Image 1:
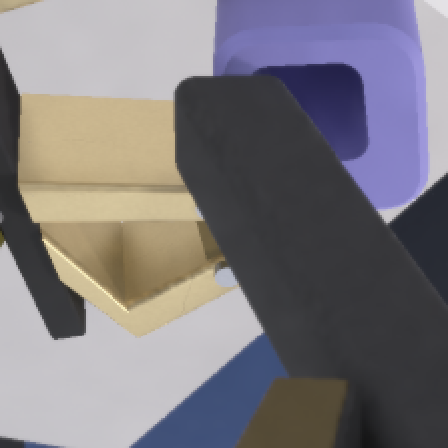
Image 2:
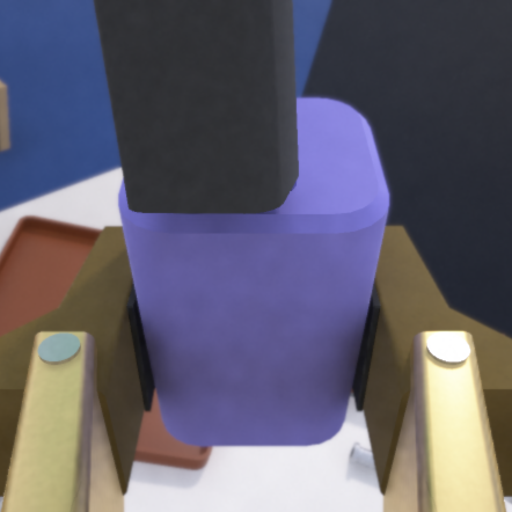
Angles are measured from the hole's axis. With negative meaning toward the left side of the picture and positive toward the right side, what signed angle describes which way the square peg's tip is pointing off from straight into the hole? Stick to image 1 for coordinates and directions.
-18.2°
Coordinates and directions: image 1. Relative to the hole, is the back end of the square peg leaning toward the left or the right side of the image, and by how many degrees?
Toward the right side, 18.2 degrees
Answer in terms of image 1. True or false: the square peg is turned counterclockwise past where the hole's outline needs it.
False
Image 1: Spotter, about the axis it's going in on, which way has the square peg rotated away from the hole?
Clockwise
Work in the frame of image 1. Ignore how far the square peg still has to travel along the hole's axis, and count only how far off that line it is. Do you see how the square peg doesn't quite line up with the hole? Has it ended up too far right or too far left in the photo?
It's ended up too far left.
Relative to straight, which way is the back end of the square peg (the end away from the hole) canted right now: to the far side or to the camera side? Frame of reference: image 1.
Camera side
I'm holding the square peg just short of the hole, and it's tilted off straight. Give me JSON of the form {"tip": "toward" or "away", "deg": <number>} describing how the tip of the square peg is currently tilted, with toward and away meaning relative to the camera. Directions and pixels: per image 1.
{"tip": "away", "deg": 7.2}
